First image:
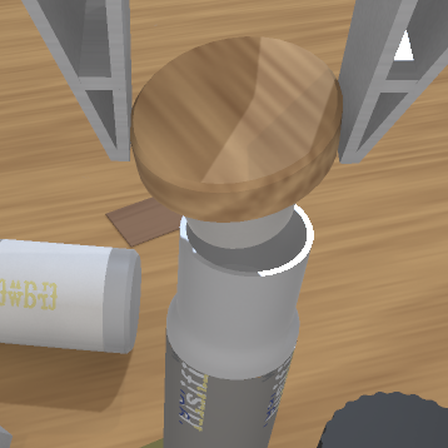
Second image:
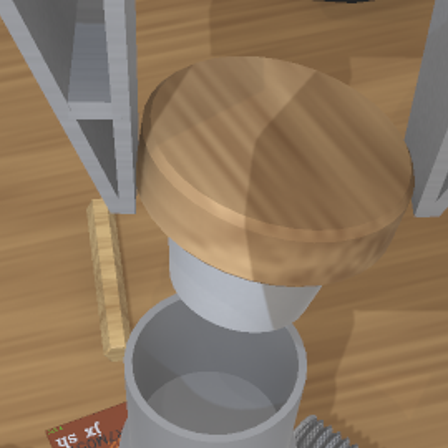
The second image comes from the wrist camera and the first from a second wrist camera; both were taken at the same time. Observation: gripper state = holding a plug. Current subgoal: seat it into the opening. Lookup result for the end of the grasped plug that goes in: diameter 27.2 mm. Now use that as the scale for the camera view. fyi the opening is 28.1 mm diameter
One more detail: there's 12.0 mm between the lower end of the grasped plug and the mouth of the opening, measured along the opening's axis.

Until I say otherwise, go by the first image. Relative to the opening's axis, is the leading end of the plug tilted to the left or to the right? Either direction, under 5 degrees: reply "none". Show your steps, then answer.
Leading end at [239, 205]
20 mm back along its center line: [233, 125]
If it were straight, that would be at [251, 113]
The difference has a component of 15.4 px to the left
At about 5.45 px/mm, that's 15.4 / 5.45 = 2.8 mm
Its upper end leans asin(2.8 / 20) = 8° that way, so its leading end points to the right
So: right
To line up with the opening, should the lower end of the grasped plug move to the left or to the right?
right
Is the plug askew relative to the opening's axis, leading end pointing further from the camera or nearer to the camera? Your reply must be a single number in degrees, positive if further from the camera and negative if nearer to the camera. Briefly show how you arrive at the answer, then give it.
If it were straight, the plug would be seen about 53° from end-on
It's seen about 44° from end-on
Its upper end leans 53 - 44 = 9° nearer to the camera, so its leading end points further from the camera
So: 9
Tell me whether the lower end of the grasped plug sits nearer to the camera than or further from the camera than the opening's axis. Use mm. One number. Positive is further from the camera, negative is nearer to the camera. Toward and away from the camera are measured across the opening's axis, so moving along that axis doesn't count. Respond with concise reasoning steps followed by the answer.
The first image: leading end at [239, 205], opening at [246, 229]
The second image: leading end at [240, 279], opening at [215, 361]
Let g be the gap along the axis, d the offset away from the first image's camera, and s the offset to the right in the first image
s ≈ -2.3 mm
In the first image it looks 4.6 mm out along the axis: 0.78 g + 0.63 d + 0.01 s = 4.6
In the second image it looks 12.9 mm out along the axis: 0.58 g - 0.82 d + 0.06 s = 12.9
Solving: g = 11.9 mm, d = -7.5 mm
So: -7.5
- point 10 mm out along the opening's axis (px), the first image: [251, 192]
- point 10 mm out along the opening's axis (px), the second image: [218, 324]
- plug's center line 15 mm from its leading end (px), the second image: [265, 196]
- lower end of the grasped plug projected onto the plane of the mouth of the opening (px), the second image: [235, 327]
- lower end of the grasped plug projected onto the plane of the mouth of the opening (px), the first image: [233, 250]
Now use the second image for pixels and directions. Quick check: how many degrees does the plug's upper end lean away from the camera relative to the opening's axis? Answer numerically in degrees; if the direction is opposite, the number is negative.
9
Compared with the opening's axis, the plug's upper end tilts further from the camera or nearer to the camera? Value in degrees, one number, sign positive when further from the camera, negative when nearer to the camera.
9
